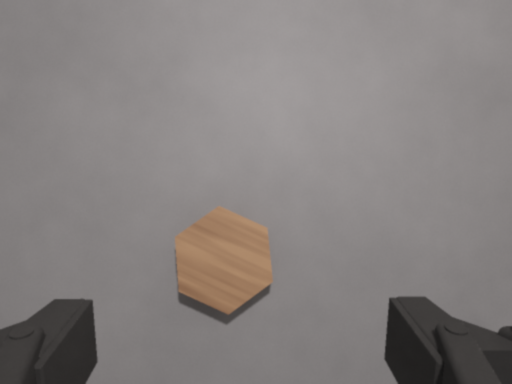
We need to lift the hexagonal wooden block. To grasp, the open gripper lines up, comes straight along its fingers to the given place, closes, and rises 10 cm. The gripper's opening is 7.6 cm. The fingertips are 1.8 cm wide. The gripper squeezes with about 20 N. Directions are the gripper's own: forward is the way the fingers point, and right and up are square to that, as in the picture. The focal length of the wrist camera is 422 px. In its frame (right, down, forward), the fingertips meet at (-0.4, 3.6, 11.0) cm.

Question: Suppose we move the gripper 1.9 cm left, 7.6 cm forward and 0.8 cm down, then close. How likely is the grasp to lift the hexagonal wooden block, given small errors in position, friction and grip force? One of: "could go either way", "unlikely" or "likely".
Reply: unlikely
